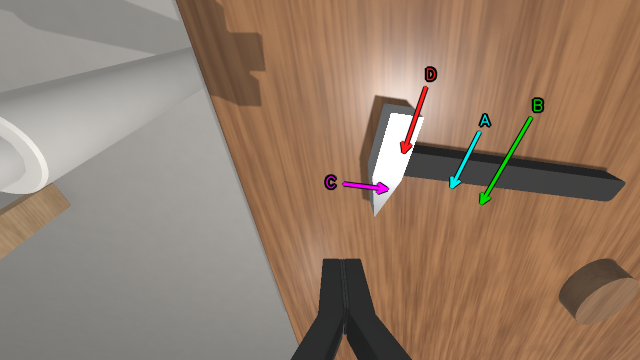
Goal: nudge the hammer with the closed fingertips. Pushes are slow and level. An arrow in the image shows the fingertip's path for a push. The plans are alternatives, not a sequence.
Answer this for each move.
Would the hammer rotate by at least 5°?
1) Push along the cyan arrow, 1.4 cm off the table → Yes.
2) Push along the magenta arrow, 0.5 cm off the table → Yes.
